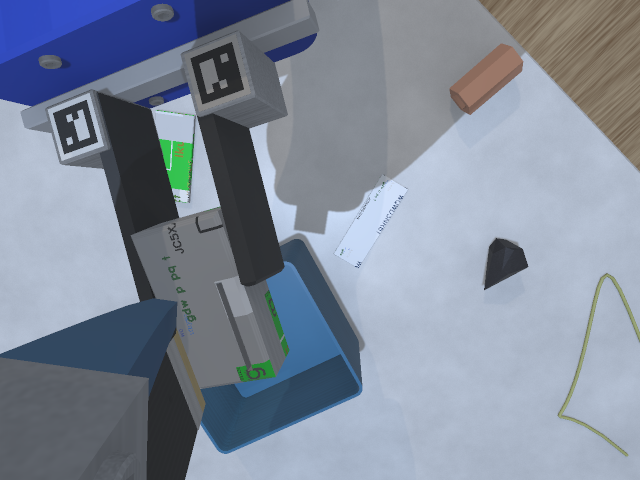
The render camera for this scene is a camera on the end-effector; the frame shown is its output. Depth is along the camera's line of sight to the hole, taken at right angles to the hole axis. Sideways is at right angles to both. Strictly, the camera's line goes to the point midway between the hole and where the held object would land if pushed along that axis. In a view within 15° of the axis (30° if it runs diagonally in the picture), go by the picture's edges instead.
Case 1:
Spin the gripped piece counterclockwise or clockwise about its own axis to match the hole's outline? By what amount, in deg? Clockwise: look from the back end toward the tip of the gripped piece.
1 degree counterclockwise
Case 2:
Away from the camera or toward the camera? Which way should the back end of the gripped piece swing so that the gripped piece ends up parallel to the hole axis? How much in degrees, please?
15 degrees away
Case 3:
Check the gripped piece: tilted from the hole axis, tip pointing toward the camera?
No
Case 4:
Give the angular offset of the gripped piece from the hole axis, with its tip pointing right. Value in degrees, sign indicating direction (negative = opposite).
-11
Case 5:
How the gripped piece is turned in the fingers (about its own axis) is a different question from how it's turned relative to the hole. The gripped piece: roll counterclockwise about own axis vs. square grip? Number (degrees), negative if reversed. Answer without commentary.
23
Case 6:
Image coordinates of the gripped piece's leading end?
(184, 356)
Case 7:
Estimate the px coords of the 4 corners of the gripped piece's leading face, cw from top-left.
(162, 306), (167, 304), (205, 403), (201, 404)
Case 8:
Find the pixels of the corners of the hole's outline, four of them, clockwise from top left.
(215, 284), (220, 283), (252, 370), (247, 371)
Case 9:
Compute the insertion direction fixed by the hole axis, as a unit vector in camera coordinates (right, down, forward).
[0.19, -0.26, 0.95]
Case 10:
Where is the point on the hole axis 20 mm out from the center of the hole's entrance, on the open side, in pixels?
(200, 368)
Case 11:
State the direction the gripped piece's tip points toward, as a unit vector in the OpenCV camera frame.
[-0.12, -0.19, 0.97]
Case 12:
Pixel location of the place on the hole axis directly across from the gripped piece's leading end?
(204, 364)
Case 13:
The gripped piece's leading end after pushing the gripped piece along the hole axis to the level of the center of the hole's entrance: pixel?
(218, 321)
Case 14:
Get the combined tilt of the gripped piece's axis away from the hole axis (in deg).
19
